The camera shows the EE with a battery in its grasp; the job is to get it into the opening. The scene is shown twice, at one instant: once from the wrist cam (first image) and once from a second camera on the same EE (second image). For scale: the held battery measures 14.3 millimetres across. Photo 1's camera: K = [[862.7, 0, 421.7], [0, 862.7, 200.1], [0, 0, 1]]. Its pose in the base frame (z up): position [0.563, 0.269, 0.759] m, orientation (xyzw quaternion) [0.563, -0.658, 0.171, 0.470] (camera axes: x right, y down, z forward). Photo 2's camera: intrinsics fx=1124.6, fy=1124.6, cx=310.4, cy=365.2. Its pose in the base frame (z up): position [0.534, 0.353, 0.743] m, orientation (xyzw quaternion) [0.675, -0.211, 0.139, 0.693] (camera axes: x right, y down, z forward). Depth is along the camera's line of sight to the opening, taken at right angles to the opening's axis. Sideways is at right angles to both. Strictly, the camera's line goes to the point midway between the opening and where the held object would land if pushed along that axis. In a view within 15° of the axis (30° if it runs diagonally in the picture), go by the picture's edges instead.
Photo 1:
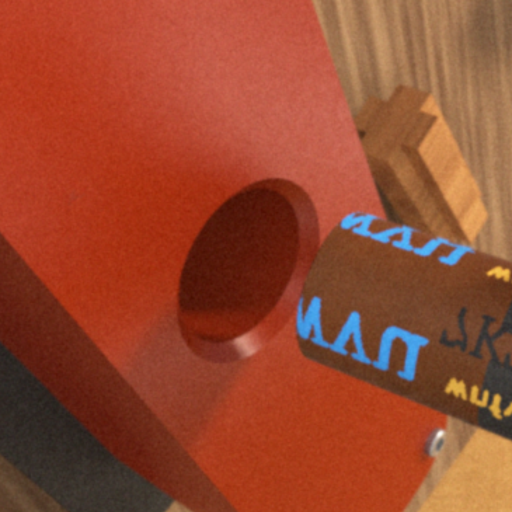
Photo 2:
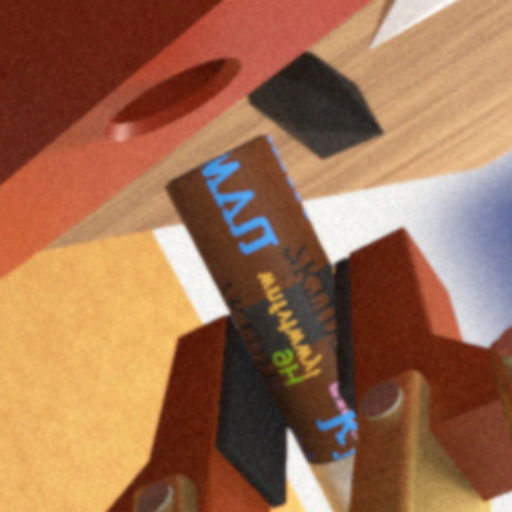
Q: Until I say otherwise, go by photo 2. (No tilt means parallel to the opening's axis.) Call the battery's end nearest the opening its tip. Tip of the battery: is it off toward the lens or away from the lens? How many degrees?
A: Toward the lens, 11°
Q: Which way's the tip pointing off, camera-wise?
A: Toward the camera.
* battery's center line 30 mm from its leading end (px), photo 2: [323, 372]
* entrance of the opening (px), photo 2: [173, 100]
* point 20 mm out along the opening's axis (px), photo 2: [253, 246]
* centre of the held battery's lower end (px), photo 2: [214, 158]
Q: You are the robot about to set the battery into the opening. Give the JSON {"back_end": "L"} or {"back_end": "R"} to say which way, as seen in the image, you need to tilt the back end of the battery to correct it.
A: {"back_end": "R"}
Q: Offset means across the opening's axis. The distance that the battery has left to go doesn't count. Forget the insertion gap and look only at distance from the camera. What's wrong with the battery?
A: Too far from the camera.
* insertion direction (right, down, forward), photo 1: [-0.81, -0.30, 0.50]
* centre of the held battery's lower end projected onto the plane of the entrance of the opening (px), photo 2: [183, 100]
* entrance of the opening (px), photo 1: [254, 271]
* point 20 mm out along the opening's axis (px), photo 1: [424, 354]
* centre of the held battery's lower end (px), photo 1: [334, 284]
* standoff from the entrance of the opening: 0.0080 m
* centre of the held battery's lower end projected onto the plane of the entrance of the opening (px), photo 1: [272, 255]
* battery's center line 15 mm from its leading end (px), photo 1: [484, 339]
